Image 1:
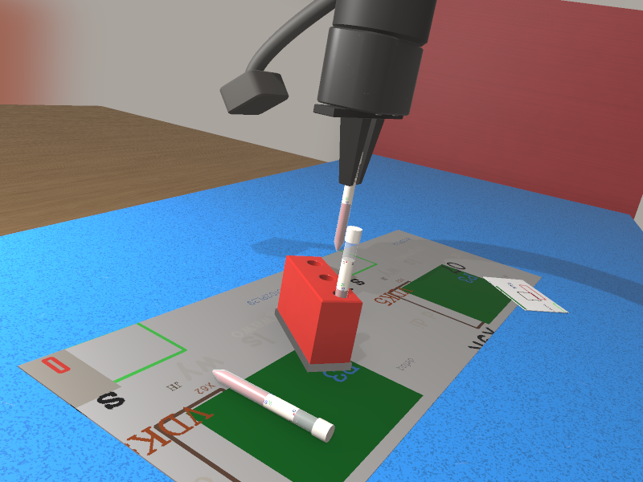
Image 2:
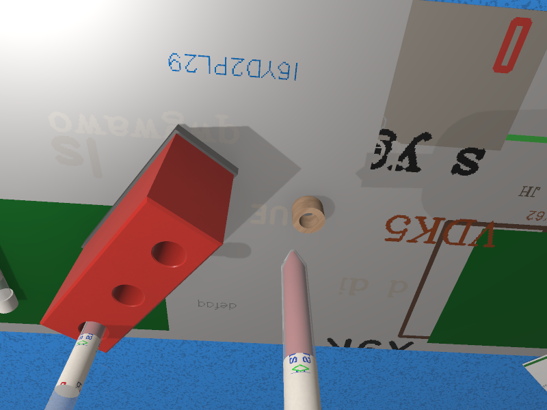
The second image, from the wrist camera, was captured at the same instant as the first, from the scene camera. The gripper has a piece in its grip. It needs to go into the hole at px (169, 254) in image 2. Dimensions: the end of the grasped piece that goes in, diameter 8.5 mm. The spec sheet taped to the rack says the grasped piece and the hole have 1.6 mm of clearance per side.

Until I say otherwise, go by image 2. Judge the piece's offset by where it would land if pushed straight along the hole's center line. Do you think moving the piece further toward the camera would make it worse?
Yes

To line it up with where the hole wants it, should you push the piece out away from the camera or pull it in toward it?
Push out

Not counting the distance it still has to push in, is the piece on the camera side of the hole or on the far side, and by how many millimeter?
On the camera side, 8.3 mm.

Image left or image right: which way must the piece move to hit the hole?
Image left

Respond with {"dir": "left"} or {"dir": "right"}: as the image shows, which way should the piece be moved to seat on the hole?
{"dir": "left"}
